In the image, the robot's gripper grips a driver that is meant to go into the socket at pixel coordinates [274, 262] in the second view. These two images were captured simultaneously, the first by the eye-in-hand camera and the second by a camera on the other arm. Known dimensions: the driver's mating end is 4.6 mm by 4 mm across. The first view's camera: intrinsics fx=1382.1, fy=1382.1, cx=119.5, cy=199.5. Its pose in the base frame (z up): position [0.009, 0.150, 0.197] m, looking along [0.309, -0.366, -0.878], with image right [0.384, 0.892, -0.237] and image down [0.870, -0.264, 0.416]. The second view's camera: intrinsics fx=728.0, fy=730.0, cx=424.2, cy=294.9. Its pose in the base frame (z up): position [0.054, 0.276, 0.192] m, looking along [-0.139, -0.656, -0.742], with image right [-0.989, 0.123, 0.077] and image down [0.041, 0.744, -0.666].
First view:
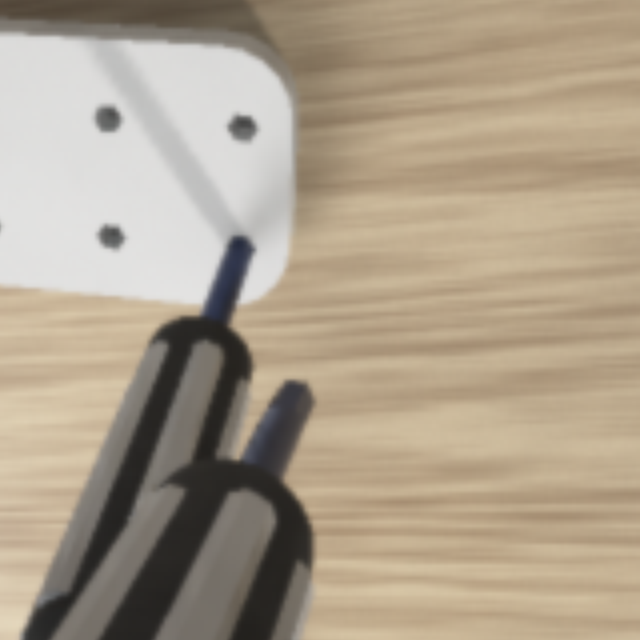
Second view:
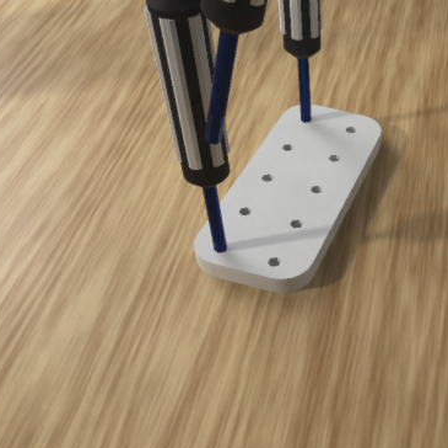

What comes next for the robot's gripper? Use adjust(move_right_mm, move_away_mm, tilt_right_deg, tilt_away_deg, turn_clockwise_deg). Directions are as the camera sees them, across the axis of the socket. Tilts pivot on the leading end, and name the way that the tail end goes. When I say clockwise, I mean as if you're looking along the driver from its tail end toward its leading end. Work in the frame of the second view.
adjust(13.3, 10.6, -14, 6, -3)
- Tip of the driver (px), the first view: (295, 397)
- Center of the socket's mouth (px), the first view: (242, 128)
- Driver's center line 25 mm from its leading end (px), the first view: (257, 478)
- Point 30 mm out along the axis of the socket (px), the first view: (205, 213)
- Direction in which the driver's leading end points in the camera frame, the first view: [0.26, -0.17, 0.95]
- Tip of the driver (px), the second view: (212, 140)
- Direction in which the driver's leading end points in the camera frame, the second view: [-0.33, 0.60, 0.73]
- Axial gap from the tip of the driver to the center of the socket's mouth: 60.7 mm
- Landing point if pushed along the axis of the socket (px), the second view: (237, 289)
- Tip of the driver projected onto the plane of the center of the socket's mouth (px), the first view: (346, 176)
